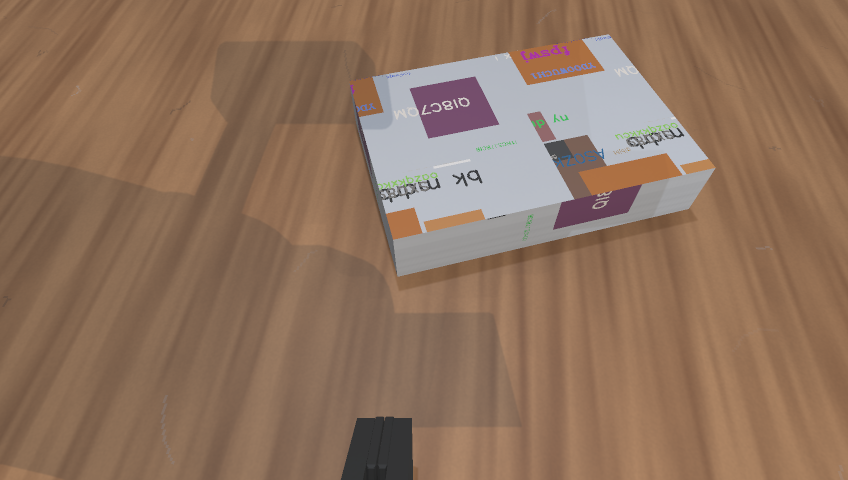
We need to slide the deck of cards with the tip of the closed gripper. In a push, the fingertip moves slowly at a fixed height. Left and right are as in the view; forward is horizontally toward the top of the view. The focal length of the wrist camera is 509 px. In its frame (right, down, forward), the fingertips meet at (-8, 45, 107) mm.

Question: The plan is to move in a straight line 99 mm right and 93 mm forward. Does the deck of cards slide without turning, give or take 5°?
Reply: No.

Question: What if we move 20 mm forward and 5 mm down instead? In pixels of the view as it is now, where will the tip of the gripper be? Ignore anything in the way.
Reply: (391, 373)

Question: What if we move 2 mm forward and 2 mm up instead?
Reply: (385, 444)

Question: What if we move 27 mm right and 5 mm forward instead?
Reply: (511, 431)
